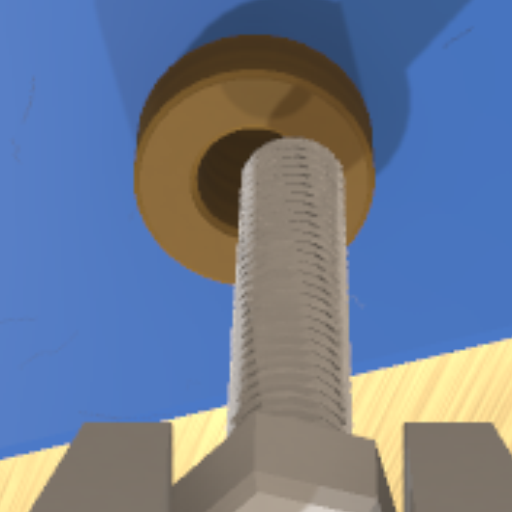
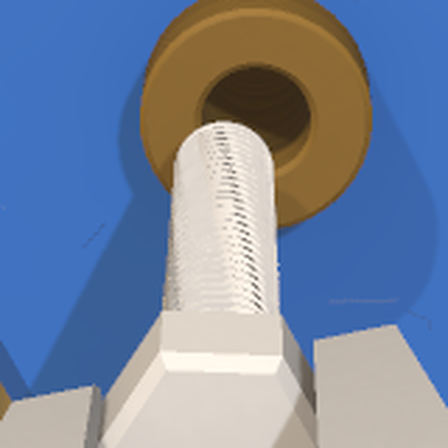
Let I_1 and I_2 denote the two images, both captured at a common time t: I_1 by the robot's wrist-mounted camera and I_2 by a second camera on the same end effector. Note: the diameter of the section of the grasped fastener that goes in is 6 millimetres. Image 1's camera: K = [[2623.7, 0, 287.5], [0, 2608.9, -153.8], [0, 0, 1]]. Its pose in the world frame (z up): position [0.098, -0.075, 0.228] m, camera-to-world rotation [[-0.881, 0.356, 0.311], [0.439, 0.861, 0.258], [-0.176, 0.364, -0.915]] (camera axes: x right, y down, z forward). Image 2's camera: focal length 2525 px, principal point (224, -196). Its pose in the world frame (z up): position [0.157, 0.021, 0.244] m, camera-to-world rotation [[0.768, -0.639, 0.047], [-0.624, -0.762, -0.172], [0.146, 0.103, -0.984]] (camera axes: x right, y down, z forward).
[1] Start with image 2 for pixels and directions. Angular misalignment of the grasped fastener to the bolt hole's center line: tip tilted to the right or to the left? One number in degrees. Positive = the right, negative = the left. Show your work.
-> Tip at (224, 167)
30 mm back along its center line: (219, 377)
If it were straight, that would be at (214, 377)
The difference has a component of 4.9 px to the right
At about 21.17 px/mm, that's 4.9 / 21.17 = 0.2 mm
Its back end leans asin(0.2 / 30) = 0° that way
Answer: 0
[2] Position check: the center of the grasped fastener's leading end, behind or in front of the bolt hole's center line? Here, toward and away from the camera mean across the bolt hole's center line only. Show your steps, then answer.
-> Image 2: tip at (224, 167), bolt hole at (255, 122)
Image 1: tip at (292, 181), bolt hole at (253, 182)
Let g be the gap along the axis, d the offset away from image 2's camera, and s the offset to the right in image 2
s ≈ -1.8 mm
In image 2 it looks 2.7 mm out along the axis: 0.31 g + 0.95 d + 0.02 s = 2.7
In image 1 it looks -0.1 mm out along the axis: 0.44 g - 0.88 d - 0.19 s = -0.1
Solving: g = 2.9 mm, d = 1.9 mm
Answer: Behind
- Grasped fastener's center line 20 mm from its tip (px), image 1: (290, 361)
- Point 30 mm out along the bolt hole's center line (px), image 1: (246, 466)
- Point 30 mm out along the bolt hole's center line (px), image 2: (254, 317)
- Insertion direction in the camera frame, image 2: [0.02, -0.19, 0.98]
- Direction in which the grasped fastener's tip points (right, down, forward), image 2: [0.01, -0.19, 0.98]
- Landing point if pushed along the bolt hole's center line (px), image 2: (224, 152)
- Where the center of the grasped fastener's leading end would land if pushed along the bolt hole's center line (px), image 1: (292, 160)
